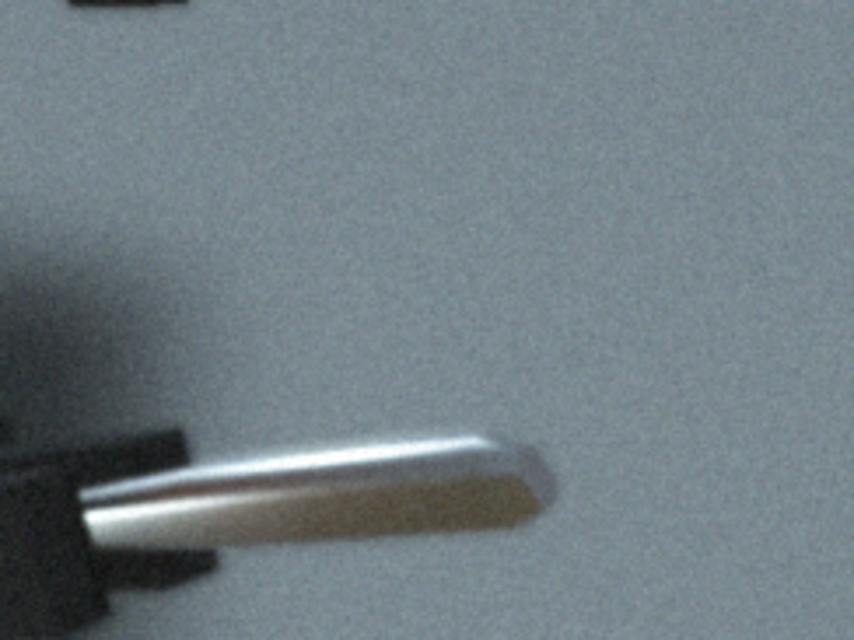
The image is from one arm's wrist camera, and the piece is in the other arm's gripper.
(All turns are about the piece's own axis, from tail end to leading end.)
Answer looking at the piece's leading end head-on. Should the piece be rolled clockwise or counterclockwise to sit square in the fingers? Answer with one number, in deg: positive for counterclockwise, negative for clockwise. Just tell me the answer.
-26
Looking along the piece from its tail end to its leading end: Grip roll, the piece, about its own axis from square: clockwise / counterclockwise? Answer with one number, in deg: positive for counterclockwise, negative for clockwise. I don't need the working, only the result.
-26
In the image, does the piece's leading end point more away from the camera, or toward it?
Toward
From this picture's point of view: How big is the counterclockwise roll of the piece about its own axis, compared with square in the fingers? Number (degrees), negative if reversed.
26
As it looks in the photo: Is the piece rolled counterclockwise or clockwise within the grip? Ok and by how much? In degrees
26° counterclockwise
